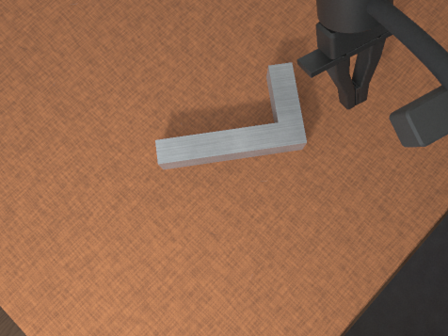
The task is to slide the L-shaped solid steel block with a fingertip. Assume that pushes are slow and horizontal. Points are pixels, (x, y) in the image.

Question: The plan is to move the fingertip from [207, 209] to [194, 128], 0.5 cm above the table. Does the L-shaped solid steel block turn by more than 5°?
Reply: Yes.

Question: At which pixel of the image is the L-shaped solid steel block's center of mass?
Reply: [246, 130]

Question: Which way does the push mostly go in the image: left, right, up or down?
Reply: up
